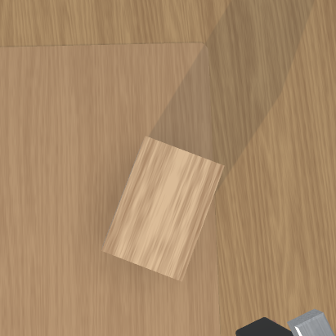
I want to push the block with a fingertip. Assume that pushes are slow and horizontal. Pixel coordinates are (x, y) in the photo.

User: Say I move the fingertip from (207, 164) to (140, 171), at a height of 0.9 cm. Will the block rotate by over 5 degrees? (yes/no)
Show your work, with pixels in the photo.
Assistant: In the photo, it goes mostly left.
The center of mass is at (156, 209). Projected to the push's height, it's at (152, 211).
The push's line passes above the center of mass.
Pushing left, above the center of mass, turns it counterclockwise.
Answer: yes
